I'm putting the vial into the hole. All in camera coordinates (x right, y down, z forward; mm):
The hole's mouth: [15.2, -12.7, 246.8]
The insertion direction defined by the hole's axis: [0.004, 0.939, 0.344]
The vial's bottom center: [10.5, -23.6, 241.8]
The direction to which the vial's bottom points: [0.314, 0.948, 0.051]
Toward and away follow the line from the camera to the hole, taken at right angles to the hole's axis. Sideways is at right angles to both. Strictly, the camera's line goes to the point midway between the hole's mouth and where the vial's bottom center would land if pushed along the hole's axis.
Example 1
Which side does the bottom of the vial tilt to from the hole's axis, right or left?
right

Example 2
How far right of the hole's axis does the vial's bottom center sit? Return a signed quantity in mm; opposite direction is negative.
-5

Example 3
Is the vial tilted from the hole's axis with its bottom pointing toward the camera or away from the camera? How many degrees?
toward, 16°

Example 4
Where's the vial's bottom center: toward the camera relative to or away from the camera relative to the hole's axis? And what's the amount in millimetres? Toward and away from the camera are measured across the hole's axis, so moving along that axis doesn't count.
toward, 1 mm
